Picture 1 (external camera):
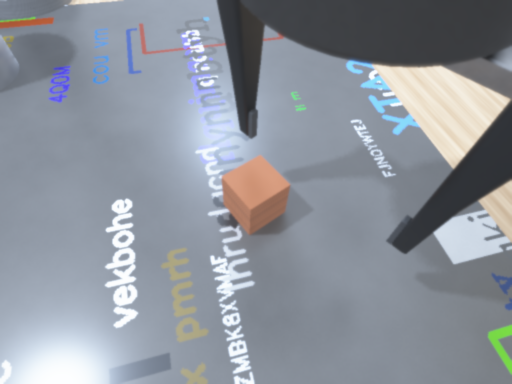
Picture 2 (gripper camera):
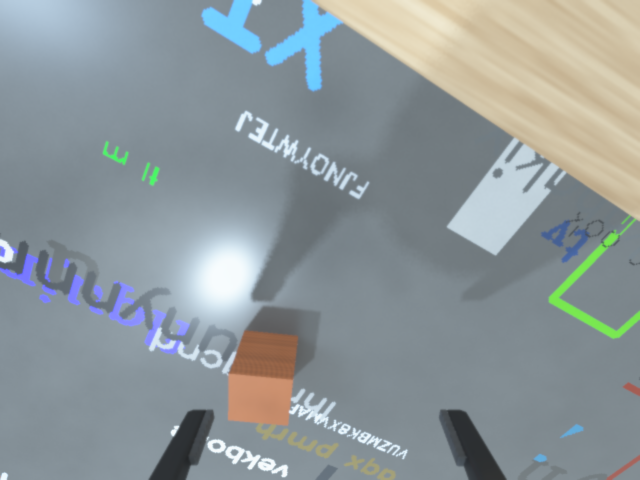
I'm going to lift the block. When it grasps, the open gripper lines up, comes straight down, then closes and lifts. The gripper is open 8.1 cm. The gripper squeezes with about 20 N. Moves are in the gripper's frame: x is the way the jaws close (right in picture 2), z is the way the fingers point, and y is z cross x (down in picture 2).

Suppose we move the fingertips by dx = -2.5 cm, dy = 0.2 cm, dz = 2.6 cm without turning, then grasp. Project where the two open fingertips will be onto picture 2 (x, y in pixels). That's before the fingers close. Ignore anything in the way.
[177, 364] and [361, 363]

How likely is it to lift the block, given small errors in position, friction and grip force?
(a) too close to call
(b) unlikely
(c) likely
c
